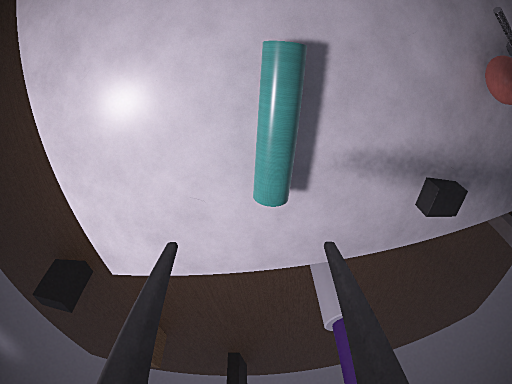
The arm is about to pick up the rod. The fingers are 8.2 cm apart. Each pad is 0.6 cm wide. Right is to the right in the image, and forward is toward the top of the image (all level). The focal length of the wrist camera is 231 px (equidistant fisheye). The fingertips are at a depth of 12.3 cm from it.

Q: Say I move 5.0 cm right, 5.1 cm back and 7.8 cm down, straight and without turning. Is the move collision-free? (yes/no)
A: yes

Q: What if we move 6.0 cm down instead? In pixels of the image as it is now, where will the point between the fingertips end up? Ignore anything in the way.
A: (250, 190)

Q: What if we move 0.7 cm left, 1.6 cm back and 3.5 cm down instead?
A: (241, 228)

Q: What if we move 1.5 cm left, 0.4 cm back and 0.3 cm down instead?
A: (223, 247)

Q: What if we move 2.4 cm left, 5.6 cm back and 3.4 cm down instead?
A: (222, 266)

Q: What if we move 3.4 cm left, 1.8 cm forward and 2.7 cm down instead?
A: (194, 193)

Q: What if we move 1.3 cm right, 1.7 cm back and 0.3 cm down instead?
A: (273, 261)

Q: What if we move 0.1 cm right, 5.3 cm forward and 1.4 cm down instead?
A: (252, 142)

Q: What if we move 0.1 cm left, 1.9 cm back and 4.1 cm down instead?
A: (249, 226)
